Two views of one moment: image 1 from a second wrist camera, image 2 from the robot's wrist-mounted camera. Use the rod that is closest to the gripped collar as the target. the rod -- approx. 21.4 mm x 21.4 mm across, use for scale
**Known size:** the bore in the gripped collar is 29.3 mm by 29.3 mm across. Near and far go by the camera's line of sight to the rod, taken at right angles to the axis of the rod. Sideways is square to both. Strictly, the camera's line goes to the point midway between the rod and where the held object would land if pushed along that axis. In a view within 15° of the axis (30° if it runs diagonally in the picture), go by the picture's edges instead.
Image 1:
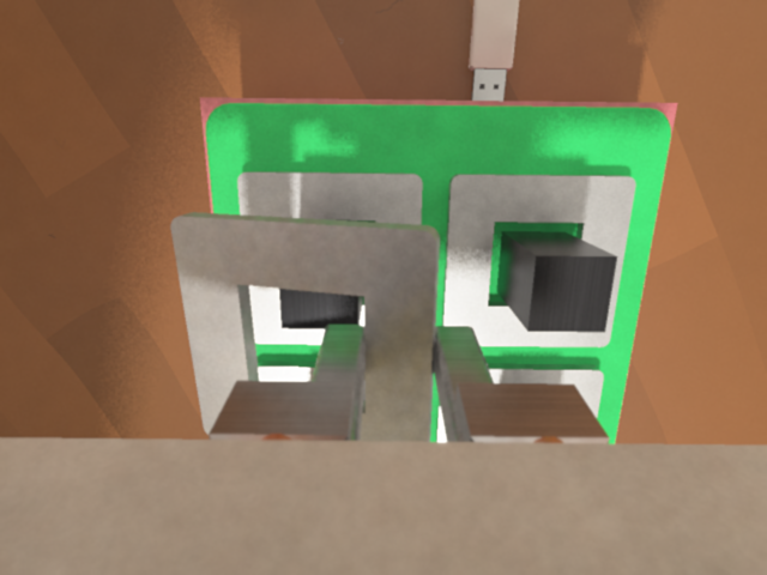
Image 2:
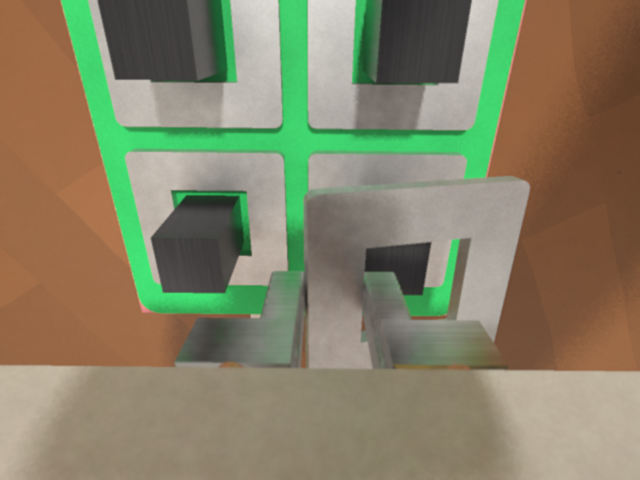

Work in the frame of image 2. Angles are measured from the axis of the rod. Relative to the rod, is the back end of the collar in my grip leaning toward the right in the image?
Yes

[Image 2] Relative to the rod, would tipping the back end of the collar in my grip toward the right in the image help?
No

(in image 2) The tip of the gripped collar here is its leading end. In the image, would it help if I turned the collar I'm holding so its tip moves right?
Yes

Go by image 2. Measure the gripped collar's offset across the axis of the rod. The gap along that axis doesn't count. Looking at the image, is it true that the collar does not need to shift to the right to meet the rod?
Yes

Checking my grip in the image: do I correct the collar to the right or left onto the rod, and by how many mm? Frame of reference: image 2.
Left, 2.1 mm

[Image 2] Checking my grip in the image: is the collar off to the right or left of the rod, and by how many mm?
Right, 2.1 mm

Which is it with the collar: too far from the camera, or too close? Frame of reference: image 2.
Too close to the camera, 6.1 mm.

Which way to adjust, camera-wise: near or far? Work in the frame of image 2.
Far.
